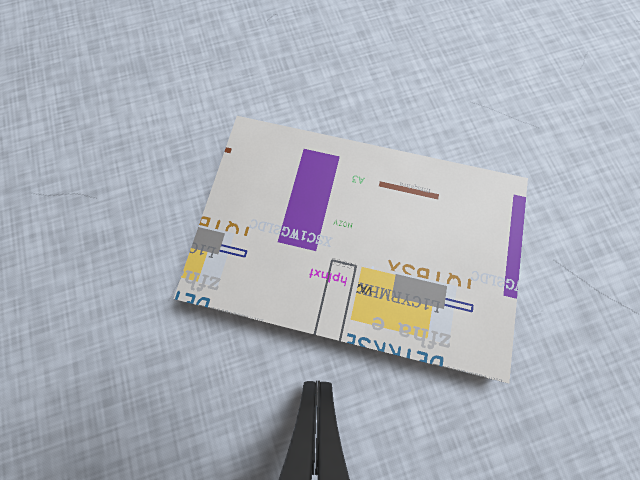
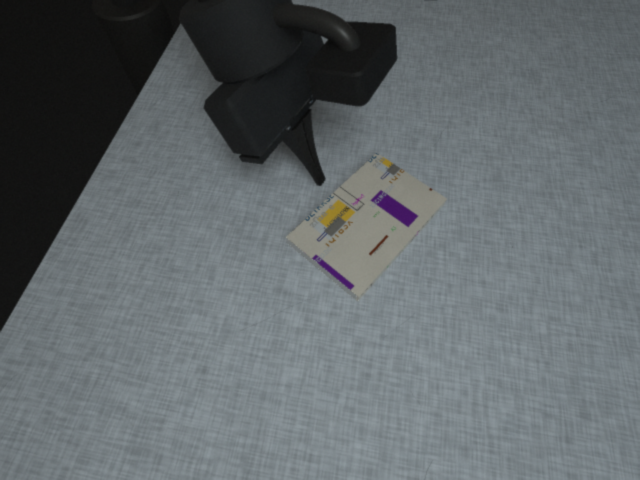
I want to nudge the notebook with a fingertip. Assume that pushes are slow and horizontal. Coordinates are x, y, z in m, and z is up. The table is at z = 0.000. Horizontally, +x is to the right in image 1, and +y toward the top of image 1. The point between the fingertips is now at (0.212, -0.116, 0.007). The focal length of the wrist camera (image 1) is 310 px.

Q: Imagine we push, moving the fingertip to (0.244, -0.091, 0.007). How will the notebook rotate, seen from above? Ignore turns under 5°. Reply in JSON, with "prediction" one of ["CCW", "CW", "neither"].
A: {"prediction": "CCW"}
